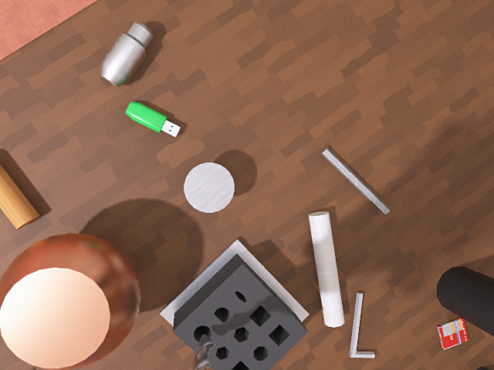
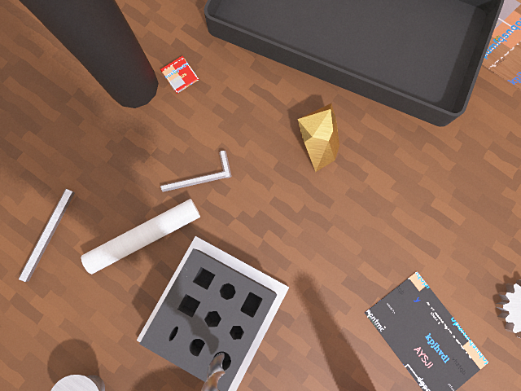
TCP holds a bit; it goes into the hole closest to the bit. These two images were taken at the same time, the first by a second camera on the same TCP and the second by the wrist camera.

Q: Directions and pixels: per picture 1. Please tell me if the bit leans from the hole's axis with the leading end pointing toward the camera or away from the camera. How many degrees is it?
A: Away, 5°
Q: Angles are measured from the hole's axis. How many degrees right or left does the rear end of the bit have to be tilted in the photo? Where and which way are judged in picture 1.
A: 9° right.
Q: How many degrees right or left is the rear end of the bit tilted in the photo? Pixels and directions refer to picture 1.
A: 9° left.
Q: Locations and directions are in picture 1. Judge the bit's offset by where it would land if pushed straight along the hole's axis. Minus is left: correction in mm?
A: -3.2 mm
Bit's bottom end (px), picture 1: (207, 340)
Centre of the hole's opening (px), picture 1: (202, 334)
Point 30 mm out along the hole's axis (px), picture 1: (204, 355)
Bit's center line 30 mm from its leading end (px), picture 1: (202, 361)
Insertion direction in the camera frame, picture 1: [-0.16, -0.07, 0.99]
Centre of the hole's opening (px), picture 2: (221, 361)
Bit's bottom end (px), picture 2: (219, 360)
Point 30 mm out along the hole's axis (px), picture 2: (217, 373)
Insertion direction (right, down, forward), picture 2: [-0.01, 0.17, 0.99]
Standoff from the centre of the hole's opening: 10.3 mm
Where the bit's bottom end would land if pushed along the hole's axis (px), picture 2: (220, 356)
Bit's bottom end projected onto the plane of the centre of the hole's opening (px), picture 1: (207, 333)
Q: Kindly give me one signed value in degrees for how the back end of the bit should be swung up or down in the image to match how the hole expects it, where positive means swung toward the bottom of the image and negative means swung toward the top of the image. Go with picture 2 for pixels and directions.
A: -10°
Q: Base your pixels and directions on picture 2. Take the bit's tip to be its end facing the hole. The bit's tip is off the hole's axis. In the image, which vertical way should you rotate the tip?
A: Down
